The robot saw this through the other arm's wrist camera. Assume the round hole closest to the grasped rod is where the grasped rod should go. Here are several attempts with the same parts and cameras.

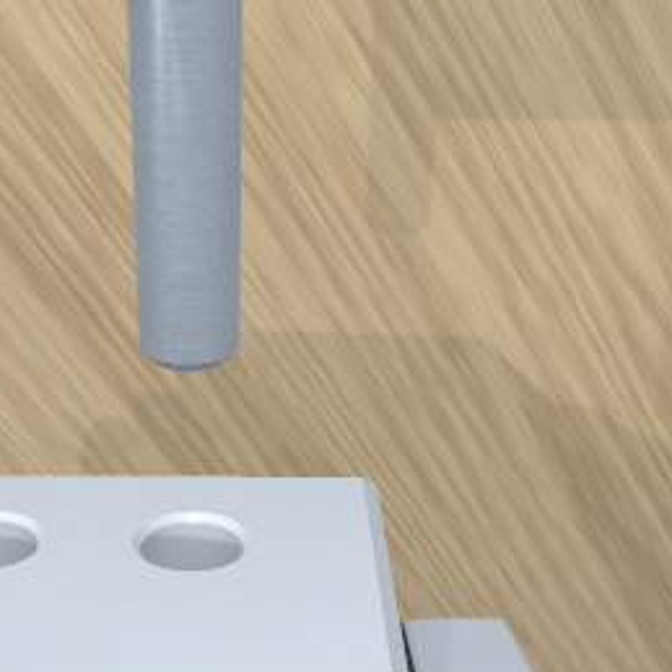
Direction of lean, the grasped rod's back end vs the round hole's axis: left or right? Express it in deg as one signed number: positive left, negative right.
0
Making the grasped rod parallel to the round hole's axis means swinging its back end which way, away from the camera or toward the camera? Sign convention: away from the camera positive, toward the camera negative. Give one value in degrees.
0
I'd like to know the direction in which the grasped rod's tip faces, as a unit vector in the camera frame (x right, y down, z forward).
[0.01, 0.82, 0.57]
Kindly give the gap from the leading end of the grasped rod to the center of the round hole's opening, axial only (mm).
16.9 mm

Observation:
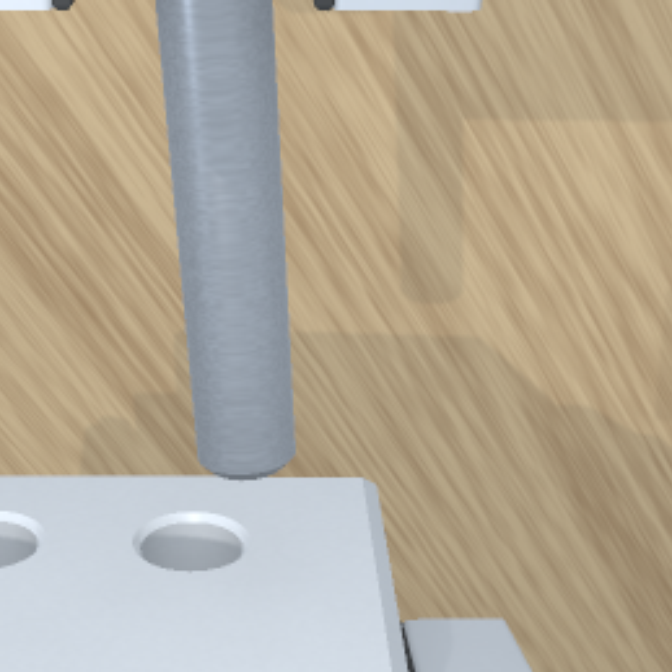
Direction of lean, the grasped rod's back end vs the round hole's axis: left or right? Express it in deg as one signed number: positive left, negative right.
4
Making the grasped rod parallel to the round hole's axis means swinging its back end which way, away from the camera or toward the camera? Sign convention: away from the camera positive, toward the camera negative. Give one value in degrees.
-2
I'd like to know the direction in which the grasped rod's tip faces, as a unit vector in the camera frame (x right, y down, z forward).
[0.09, 0.84, 0.54]
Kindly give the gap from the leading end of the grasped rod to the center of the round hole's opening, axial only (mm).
8.4 mm

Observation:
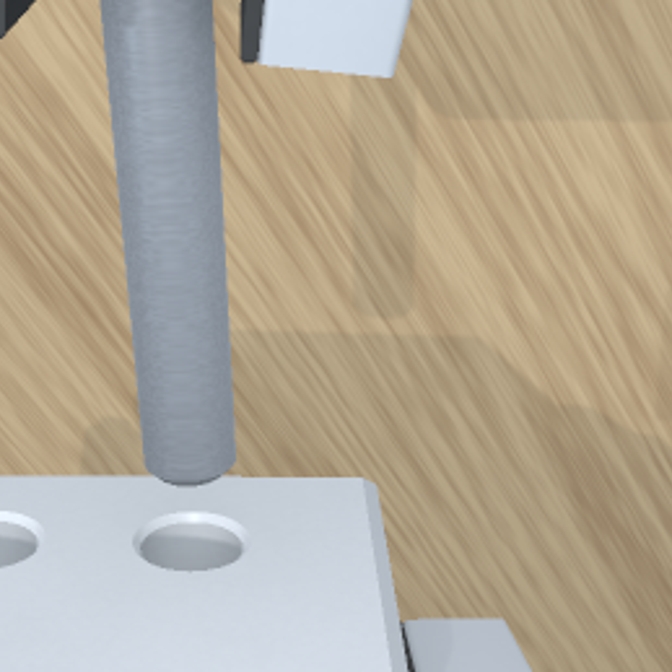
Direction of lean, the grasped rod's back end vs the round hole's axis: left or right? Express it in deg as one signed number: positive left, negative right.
3
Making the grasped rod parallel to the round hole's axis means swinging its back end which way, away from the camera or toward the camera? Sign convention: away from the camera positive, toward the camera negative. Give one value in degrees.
1
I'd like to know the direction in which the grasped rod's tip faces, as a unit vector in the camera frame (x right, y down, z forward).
[0.07, 0.81, 0.58]
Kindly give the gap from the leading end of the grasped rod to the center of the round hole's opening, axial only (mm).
4.9 mm

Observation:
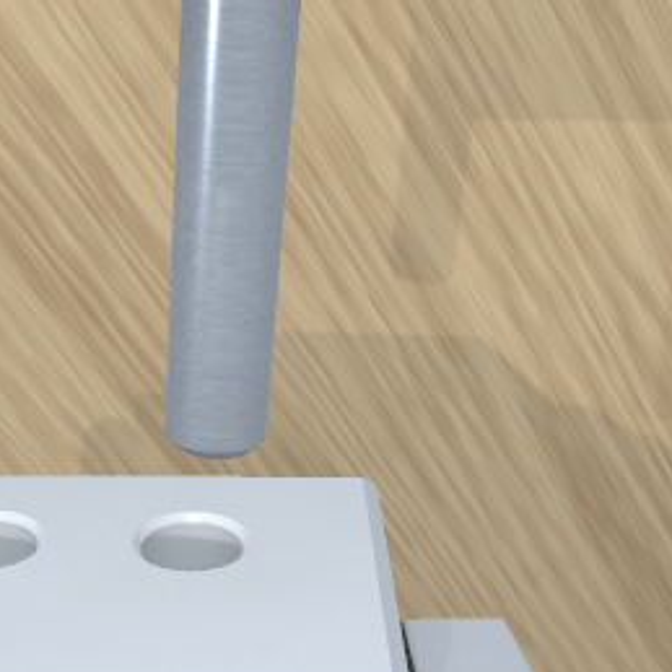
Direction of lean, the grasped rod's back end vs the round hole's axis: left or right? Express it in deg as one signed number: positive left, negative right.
-3
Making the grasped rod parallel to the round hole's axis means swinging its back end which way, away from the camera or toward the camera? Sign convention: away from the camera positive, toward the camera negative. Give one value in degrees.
-2
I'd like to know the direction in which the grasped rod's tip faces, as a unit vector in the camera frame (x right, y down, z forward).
[-0.04, 0.84, 0.54]
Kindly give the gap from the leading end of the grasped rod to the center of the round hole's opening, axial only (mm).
11.7 mm

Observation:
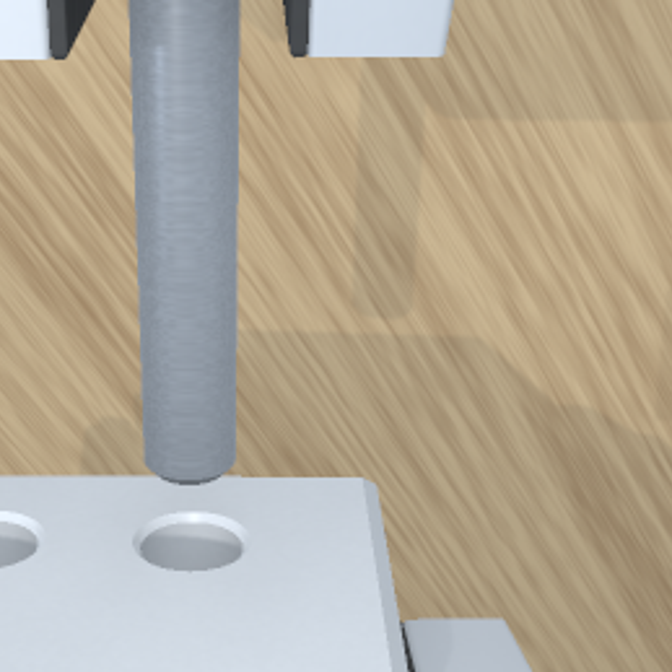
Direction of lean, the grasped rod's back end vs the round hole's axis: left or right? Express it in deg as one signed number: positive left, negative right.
0
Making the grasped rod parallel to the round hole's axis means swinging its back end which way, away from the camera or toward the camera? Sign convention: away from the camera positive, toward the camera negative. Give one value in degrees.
0
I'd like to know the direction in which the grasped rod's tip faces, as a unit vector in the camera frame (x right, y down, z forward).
[0.01, 0.82, 0.57]
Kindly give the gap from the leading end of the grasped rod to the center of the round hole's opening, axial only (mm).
4.7 mm

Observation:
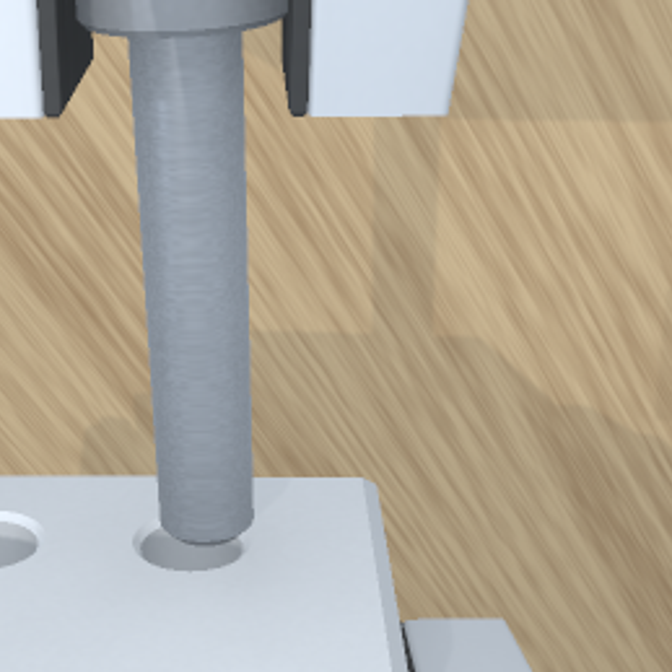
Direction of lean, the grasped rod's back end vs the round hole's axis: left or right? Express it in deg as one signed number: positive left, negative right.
2
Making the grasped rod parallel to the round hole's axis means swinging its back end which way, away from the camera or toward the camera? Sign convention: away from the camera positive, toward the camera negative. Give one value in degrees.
-1
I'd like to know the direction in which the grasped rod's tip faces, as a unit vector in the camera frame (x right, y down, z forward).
[0.05, 0.82, 0.56]
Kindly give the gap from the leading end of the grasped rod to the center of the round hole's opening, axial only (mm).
1.6 mm
